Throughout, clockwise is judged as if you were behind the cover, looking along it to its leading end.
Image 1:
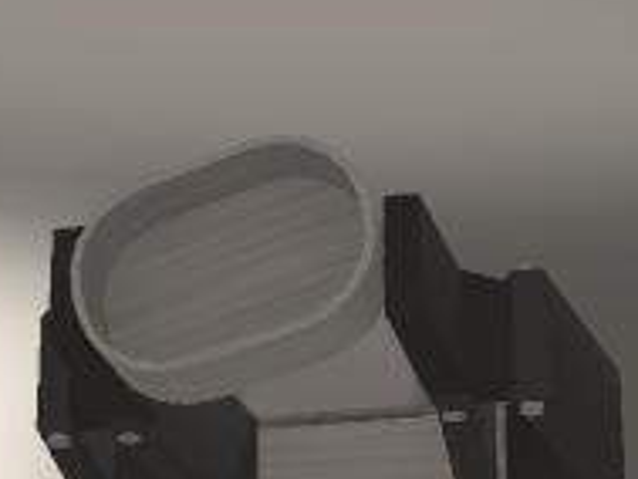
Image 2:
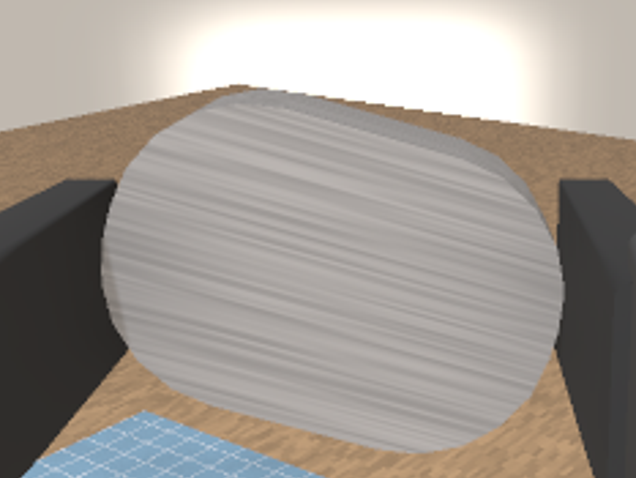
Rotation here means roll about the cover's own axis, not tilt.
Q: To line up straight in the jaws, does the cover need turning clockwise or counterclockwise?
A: counterclockwise
